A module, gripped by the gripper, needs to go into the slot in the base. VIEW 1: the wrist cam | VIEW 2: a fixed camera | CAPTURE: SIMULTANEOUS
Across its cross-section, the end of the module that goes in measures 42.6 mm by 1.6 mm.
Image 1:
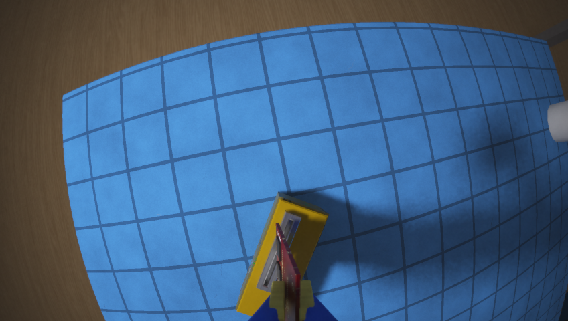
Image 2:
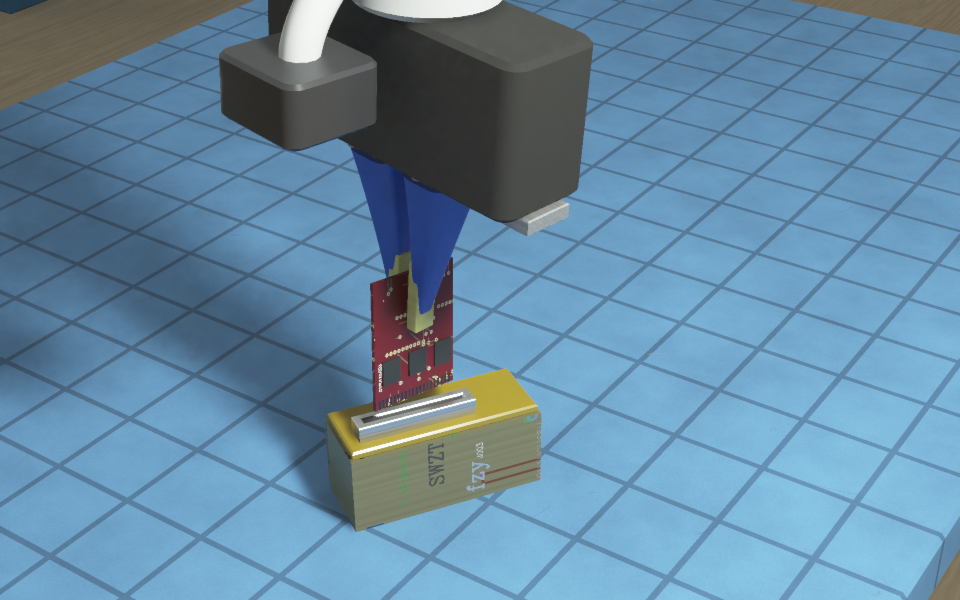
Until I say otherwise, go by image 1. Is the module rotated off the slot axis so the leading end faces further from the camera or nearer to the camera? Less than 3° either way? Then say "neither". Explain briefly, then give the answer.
If it were straight, the module would be seen about 20° from end-on
It's seen about 28° from end-on
Its back end leans 28 - 20 = 8° further from the camera, so its leading end points nearer to the camera
=> Nearer
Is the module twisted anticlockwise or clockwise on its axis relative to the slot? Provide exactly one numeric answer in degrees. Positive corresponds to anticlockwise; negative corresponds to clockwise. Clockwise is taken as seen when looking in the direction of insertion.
22
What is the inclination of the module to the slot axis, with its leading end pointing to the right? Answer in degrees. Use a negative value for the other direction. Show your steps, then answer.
Leading end at (277, 258)
50 mm back along its center line: (295, 315)
If it were straight, that would be at (280, 302)
The difference has a component of 14.6 px to the right
At about 2.71 px/mm, that's 14.6 / 2.71 = 5.4 mm
Its back end leans asin(5.4 / 50) = 6° that way, so its leading end points to the left
=> -6
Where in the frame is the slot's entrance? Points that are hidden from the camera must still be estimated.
(278, 254)
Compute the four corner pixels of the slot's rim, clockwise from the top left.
(289, 219), (293, 221), (267, 286), (263, 285)
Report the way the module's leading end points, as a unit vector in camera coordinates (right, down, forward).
[-0.15, -0.09, 0.98]
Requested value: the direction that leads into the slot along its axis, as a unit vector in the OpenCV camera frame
[-0.04, 0.04, 1.00]
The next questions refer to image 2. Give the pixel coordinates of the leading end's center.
(414, 395)
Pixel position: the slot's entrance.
(414, 407)
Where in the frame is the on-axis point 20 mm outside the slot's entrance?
(412, 366)
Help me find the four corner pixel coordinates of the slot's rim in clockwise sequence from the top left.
(362, 419), (462, 393), (464, 396), (364, 422)
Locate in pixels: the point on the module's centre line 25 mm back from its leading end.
(413, 338)
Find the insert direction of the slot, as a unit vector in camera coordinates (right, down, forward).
[0.01, 0.85, 0.52]
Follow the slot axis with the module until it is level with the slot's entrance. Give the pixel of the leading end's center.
(414, 407)
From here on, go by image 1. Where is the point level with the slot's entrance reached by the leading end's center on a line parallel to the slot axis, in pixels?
(277, 254)
